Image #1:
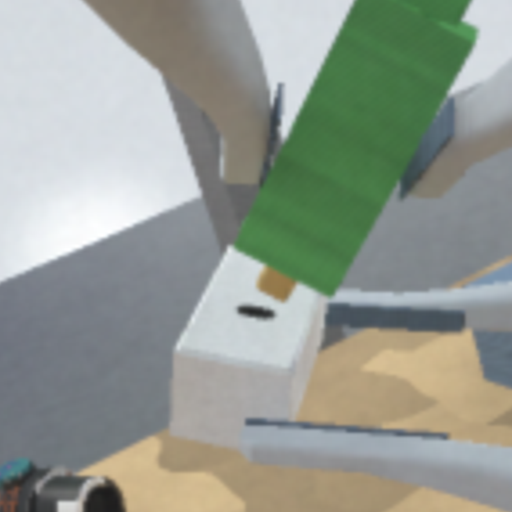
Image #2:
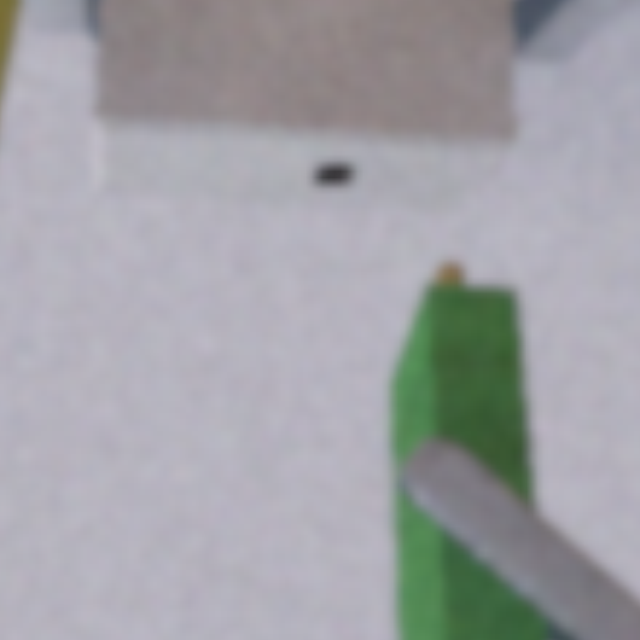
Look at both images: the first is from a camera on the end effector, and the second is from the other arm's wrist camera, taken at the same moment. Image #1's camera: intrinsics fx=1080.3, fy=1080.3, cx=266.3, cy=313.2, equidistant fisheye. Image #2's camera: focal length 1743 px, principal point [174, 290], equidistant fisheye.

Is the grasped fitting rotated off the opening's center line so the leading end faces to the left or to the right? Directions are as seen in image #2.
left
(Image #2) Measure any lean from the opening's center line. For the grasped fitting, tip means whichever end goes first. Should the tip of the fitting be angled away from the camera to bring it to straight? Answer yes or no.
no
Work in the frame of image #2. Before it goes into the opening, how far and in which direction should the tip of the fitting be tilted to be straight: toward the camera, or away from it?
18.4° toward the camera
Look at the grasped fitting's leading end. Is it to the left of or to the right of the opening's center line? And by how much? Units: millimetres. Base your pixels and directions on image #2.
9.1 mm right
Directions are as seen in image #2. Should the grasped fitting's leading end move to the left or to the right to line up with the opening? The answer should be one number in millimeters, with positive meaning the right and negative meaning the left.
-9.1
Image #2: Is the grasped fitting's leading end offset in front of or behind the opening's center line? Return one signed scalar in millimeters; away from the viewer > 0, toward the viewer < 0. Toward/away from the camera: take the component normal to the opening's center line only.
-1.9
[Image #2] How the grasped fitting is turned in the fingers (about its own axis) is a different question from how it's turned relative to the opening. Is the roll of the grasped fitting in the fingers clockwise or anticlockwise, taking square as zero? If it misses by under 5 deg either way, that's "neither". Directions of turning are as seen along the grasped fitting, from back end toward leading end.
clockwise
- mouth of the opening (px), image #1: [256, 312]
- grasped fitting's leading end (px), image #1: [271, 292]
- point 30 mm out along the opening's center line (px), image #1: [273, 129]
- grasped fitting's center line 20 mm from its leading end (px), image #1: [332, 177]
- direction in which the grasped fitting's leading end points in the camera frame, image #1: [-0.39, 0.74, 0.55]
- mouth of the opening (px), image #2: [333, 175]
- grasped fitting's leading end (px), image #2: [446, 278]
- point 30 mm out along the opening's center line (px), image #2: [328, 542]
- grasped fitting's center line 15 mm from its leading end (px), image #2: [457, 445]
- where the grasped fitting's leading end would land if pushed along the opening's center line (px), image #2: [445, 167]
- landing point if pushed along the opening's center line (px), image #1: [265, 347]
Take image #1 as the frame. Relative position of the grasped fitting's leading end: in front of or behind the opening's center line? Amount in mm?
9.0 mm in front
